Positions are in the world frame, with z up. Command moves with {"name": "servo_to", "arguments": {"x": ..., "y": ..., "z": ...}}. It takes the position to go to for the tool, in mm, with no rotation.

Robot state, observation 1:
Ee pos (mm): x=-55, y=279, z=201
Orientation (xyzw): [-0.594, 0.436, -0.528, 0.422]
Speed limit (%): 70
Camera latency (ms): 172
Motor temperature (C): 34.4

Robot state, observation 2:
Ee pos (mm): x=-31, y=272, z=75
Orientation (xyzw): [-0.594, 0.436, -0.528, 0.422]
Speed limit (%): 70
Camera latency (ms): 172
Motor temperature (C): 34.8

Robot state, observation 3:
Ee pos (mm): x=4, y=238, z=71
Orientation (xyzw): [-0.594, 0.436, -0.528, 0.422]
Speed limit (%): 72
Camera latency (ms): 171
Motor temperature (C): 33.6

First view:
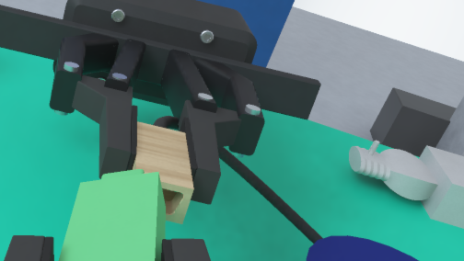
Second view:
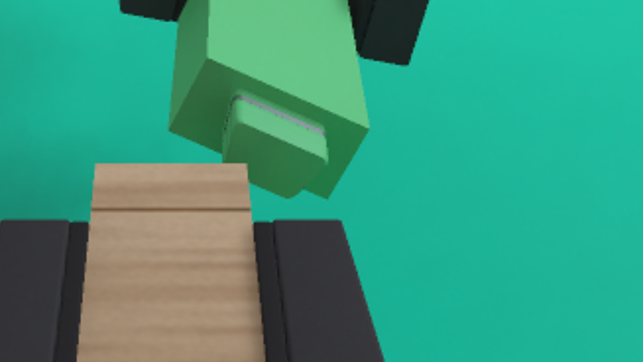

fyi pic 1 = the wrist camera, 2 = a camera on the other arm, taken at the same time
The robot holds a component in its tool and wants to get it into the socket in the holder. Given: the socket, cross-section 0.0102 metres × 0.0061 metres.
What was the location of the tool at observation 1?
x=-55, y=279, z=201
